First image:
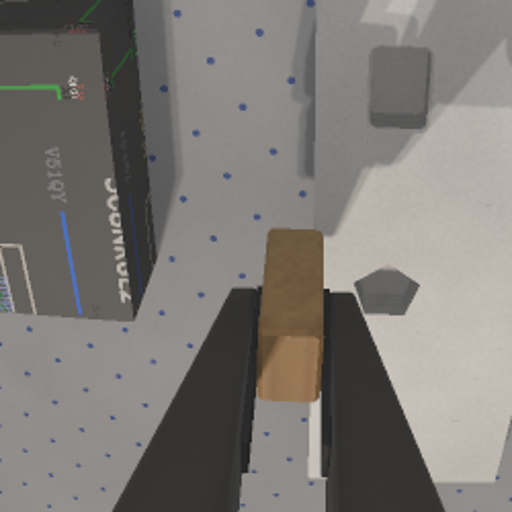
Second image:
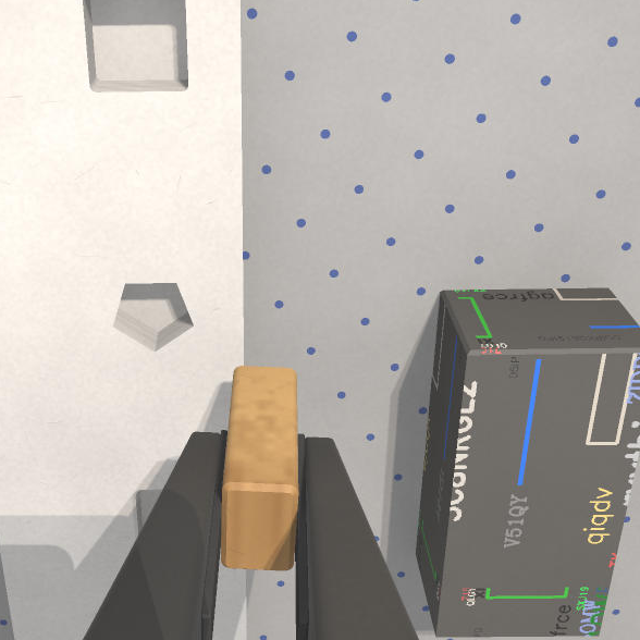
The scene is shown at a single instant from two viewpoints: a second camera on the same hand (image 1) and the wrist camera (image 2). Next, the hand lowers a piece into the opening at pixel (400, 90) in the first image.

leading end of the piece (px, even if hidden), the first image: [294, 261]
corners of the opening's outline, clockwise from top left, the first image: [372, 48], [432, 50], [426, 130], [369, 128]
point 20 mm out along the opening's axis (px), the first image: [406, 142]
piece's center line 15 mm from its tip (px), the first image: [292, 311]
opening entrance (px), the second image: [165, 525]
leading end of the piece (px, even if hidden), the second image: [263, 403]
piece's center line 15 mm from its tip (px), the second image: [261, 461]
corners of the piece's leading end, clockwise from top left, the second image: [238, 367], [292, 369], [288, 439], [236, 436]
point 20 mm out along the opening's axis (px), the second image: [156, 606]
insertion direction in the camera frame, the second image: [0.01, -0.46, 0.89]
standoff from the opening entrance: 7.8 mm
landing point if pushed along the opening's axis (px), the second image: [262, 378]
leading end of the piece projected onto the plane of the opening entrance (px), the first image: [297, 237]
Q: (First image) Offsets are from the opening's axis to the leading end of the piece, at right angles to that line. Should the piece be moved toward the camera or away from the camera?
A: toward the camera
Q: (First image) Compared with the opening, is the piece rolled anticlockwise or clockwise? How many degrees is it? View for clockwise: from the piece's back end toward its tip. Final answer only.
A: 1.9° clockwise
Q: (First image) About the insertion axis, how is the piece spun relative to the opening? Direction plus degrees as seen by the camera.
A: CW 1.9°
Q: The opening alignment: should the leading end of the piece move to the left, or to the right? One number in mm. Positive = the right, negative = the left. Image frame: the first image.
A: 17.7
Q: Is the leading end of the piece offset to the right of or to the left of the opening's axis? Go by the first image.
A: left
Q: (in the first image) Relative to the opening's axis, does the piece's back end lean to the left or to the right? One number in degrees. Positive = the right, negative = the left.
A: 2.7
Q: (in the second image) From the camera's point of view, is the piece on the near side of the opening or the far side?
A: The near side.
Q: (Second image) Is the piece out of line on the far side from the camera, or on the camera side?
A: On the camera side, 31.8 mm.
